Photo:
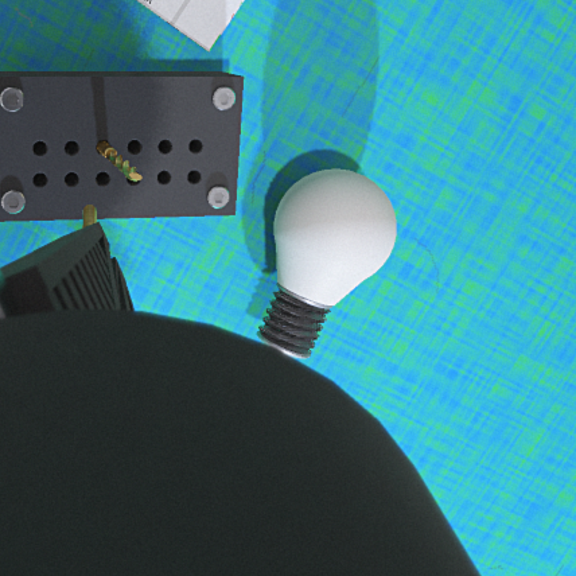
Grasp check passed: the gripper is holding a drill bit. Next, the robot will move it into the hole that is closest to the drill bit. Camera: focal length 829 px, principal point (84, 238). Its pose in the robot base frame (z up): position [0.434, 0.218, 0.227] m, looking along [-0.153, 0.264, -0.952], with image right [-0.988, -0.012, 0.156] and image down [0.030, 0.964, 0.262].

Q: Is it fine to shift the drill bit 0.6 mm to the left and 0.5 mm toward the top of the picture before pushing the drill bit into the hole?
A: No. That move goes the wrong way. Swing the drill bit's rear end 10 degrees to the right and 5 degrees toward the top of the picture, pivoting on its leading end. Shift the drill bit 0.6 mm to the right and 0.5 mm toward the top of the picture. Then slide it straight in.
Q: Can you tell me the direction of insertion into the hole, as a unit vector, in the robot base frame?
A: [0.00, 0.00, -1.00]
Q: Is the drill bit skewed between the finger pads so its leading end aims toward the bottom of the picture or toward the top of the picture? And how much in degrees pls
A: 0 degrees
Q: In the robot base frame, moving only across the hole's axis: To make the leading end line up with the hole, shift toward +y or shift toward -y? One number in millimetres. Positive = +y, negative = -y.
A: -0.5
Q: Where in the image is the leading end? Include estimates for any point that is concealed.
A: (89, 210)
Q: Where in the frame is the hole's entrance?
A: (71, 179)
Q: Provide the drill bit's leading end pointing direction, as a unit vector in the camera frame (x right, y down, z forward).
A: [0.01, -0.34, 0.94]
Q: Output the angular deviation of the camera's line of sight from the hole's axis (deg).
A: 14 degrees
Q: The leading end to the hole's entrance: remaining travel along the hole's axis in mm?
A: Can't tell exactly when looking along the axis: roughly 25 to 48 mm. A look from the side would help.
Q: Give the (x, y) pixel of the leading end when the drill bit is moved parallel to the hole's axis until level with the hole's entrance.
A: (69, 181)
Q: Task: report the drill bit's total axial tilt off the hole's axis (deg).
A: 11 degrees
